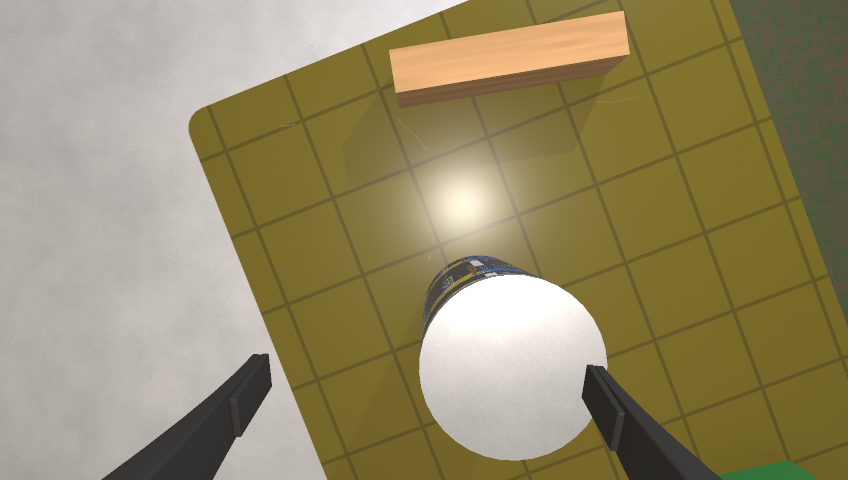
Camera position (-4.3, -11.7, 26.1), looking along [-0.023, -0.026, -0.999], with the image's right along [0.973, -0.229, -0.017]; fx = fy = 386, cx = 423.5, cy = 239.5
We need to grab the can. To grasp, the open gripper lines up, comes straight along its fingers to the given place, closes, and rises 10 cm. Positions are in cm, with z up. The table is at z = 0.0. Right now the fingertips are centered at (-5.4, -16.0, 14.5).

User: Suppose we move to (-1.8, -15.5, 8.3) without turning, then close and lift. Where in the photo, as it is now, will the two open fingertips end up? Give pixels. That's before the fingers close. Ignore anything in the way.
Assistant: (398, 292) and (604, 298)

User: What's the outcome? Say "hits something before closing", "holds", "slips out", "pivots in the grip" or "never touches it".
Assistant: holds
